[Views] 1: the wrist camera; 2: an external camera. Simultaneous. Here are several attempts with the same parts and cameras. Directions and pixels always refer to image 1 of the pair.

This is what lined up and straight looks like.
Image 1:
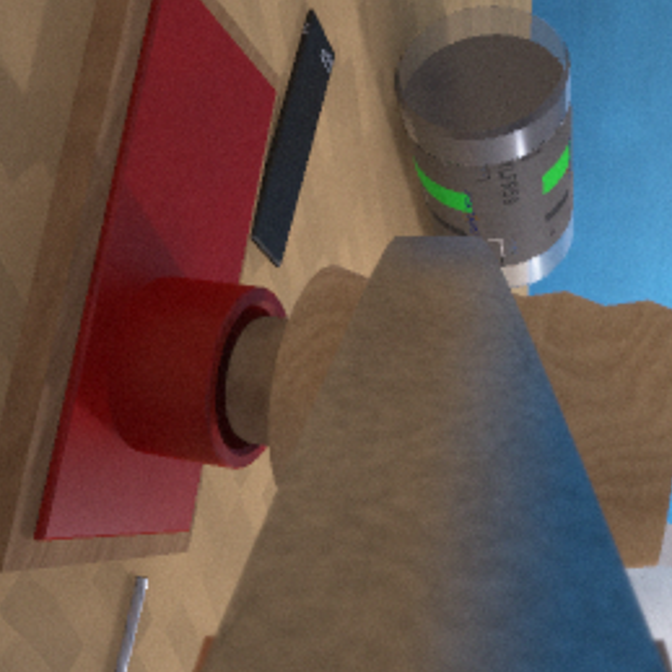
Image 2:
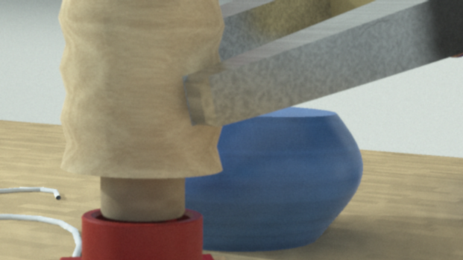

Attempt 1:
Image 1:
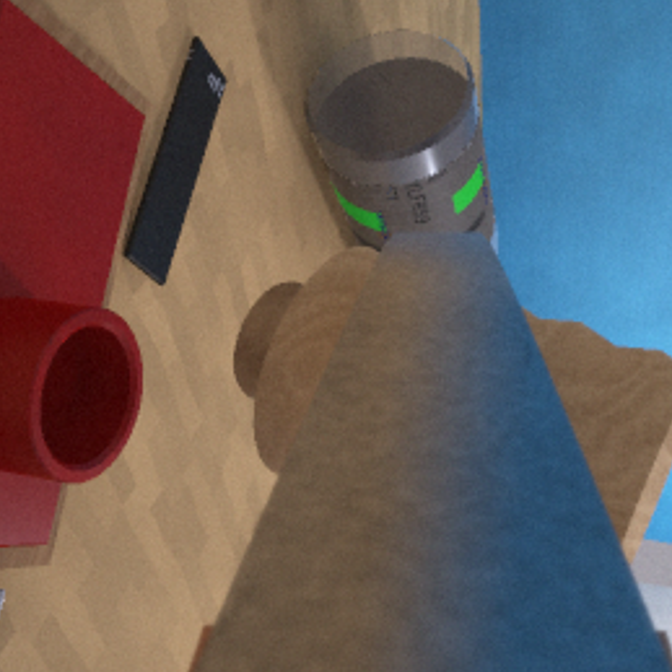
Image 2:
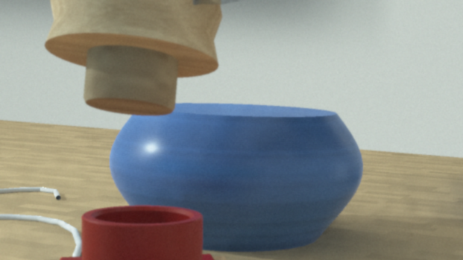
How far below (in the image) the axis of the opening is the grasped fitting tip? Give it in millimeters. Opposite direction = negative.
-15

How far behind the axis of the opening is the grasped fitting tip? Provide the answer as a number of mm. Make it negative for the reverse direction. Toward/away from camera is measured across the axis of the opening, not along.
6

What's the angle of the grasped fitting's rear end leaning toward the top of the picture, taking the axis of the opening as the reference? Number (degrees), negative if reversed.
-13

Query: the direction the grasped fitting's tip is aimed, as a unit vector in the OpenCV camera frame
[-0.87, -0.35, 0.34]

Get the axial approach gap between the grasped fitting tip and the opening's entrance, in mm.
31 mm
